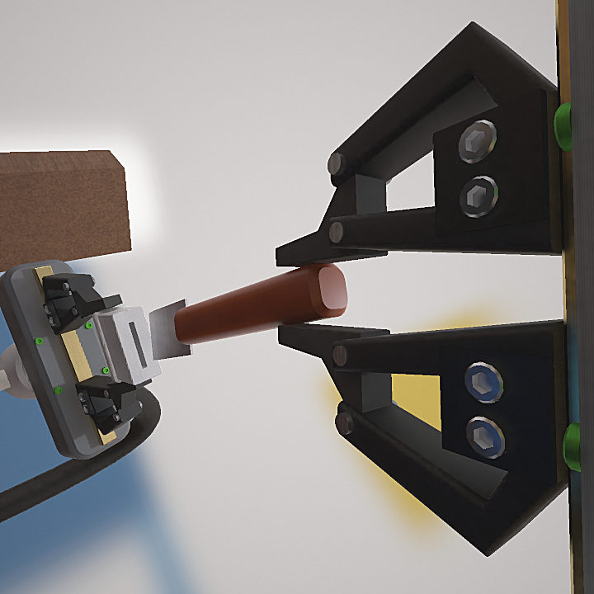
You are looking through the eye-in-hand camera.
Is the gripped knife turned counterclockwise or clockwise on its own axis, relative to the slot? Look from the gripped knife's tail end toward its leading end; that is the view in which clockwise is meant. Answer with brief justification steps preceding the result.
Across its leading end, its midline runs from (149, 313) to (153, 360)
Matched to the slot, that would run from (143, 314) to (159, 358)
So it's rolled about 14° clockwise
So: Clockwise

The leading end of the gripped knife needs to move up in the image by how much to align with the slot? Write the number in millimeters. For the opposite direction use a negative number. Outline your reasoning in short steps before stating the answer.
Leading end at (151, 336), slot at (138, 345)
Gap along the axis ≈ 15.8 mm
Pushed straight in, it lands at (139, 335)
Its miss has a component of 9.6 px up in the image
Scale that way ≈ 1.94 px/mm
Offset = 9.6 / 1.94 = 4.9 mm
So: -4.9

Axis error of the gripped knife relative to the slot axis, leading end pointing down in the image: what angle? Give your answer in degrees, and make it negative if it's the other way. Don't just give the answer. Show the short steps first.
Leading end at (151, 336)
50 mm back along its center line: (202, 323)
If it were straight, that would be at (201, 339)
The difference has a component of 16.9 px up in the image
At about 2.53 px/mm, that's 16.9 / 2.53 = 6.7 mm
Its tail end leans asin(6.7 / 50) = 8° that way, so its leading end points down in the image
So: 8

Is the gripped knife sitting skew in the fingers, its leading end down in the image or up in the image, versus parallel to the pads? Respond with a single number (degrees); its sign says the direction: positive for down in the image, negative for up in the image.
9
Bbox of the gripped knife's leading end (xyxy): [148, 313, 154, 360]
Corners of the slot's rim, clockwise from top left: (128, 322), (133, 321), (147, 366), (142, 368)
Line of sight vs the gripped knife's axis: 23°
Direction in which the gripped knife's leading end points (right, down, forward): [-0.68, 0.18, 0.71]
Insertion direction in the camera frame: [-0.68, 0.05, 0.73]
